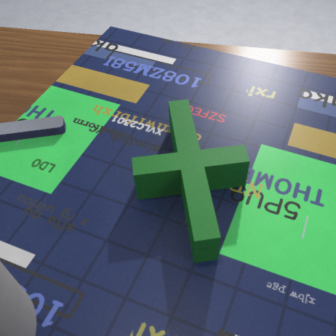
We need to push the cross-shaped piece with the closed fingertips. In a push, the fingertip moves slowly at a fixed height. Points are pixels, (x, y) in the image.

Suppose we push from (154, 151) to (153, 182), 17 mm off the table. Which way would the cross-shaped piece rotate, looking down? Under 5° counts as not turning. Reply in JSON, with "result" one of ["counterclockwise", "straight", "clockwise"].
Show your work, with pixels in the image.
In the image, it goes mostly down.
The center of mass is at (190, 172).
The push's line passes left of the center of mass.
Pushing down, left of the center of mass, turns it counterclockwise.
Answer: {"result": "counterclockwise"}
